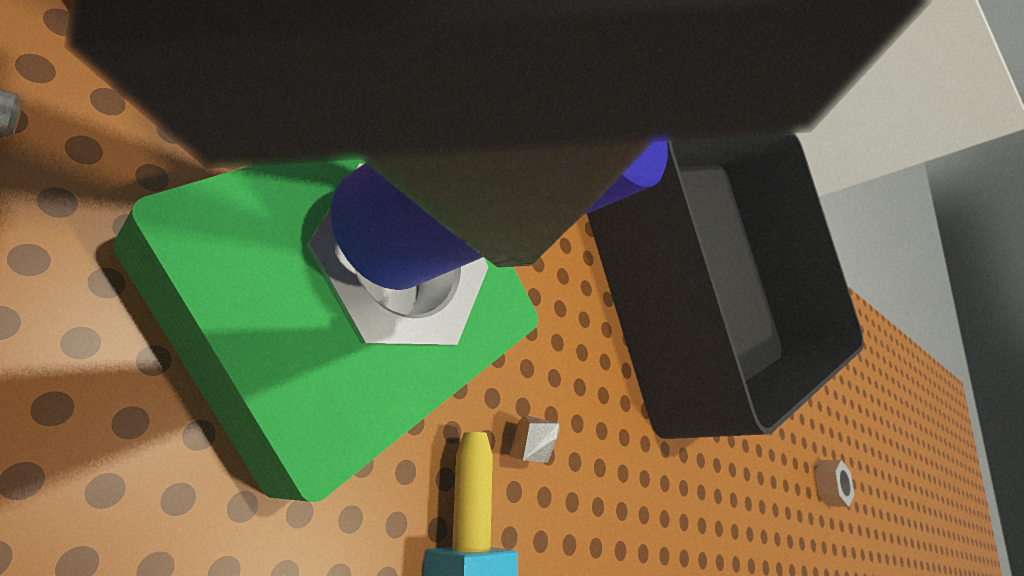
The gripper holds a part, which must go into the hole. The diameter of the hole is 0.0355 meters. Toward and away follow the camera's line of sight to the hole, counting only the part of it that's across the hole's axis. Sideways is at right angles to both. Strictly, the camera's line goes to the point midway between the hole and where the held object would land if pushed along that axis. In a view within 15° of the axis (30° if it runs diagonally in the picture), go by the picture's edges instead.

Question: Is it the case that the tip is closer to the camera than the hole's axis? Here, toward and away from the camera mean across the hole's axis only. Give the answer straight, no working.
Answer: yes
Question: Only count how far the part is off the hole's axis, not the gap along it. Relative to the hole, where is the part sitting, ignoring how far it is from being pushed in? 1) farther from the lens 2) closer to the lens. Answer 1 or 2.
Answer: 2
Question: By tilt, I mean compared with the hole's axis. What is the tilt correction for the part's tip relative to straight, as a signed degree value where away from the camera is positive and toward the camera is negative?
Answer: +7.0°
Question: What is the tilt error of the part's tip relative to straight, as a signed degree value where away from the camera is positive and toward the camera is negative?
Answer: -7.0°
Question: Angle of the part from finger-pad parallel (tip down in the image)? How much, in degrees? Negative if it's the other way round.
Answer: 3.0
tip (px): [387, 228]
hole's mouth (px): [409, 256]
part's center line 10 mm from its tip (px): [410, 216]
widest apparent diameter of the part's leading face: 130 px
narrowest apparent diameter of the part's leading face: 95 px
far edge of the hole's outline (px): [448, 233]
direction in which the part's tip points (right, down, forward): [-0.73, 0.26, 0.63]
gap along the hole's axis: 11.1 mm
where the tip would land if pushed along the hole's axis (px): [368, 240]
